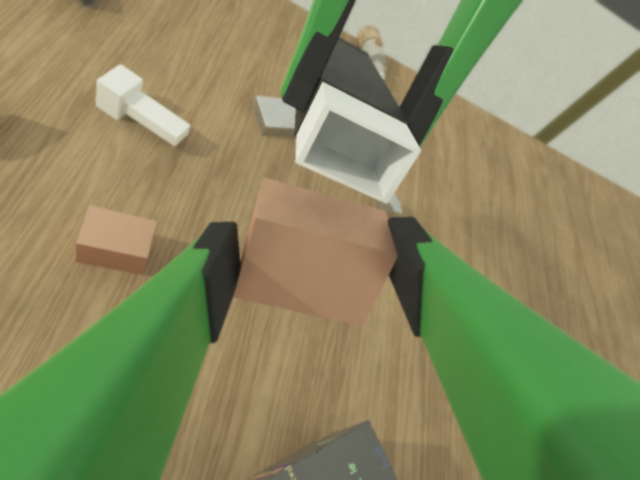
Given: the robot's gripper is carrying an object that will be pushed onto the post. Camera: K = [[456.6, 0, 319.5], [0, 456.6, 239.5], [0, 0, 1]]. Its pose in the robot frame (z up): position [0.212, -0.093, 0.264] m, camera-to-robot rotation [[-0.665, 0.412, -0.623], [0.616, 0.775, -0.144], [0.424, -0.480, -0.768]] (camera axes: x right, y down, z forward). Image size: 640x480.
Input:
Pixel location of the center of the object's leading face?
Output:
(312, 230)
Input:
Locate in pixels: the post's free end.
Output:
(358, 156)
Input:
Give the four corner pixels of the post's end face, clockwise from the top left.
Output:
(325, 103), (421, 150), (386, 203), (295, 162)
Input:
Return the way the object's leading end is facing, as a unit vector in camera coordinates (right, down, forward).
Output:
[-0.03, -0.54, 0.84]
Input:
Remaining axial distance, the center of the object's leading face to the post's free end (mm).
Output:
1.9 mm
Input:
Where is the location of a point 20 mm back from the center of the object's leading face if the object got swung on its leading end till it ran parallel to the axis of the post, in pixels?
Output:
(313, 275)
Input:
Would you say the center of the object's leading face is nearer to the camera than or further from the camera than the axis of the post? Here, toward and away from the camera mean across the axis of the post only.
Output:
Further
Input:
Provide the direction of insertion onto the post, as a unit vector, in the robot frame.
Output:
[-0.73, -0.56, -0.40]
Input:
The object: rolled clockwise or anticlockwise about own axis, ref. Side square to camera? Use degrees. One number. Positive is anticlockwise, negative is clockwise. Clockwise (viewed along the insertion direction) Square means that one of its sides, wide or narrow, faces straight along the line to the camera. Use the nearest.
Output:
-18.6
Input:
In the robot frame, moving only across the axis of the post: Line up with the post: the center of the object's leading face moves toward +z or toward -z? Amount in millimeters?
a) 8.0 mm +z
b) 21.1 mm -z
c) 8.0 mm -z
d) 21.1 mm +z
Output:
d
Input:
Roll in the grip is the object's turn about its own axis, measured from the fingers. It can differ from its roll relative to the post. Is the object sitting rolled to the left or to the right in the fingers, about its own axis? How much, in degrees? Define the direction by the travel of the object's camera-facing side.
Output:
Right, 18.7°
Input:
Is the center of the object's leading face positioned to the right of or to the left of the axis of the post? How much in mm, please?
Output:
Left, 13.9 mm
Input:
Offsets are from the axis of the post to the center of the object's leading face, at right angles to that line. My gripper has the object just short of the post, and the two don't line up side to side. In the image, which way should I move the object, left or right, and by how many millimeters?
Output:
Right, 13.9 mm
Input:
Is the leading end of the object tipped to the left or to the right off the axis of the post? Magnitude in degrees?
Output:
0.0°
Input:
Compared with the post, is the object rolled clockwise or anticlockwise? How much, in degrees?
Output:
Anticlockwise, 8.8°
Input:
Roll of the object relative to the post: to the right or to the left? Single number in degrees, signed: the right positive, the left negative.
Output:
-8.8
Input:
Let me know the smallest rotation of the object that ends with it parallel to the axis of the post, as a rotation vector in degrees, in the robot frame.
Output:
[0, 0, 0]
